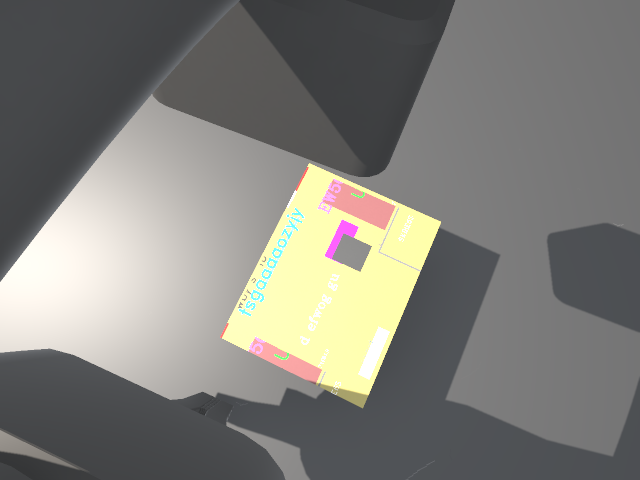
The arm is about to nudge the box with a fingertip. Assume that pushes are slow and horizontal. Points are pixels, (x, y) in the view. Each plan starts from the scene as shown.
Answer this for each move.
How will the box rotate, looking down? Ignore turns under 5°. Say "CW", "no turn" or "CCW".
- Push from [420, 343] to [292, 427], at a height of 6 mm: CW
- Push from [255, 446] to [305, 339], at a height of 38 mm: no turn
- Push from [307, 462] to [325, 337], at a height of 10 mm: no turn
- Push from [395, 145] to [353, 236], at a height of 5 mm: no turn
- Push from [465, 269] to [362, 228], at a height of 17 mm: CCW
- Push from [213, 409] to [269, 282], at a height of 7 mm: CW
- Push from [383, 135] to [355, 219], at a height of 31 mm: no turn
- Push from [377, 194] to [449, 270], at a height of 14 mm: CW
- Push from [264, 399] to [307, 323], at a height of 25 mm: no turn
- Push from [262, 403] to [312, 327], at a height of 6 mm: no turn
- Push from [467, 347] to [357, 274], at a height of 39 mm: CCW
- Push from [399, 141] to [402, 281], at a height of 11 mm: CW
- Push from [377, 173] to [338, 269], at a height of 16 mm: no turn
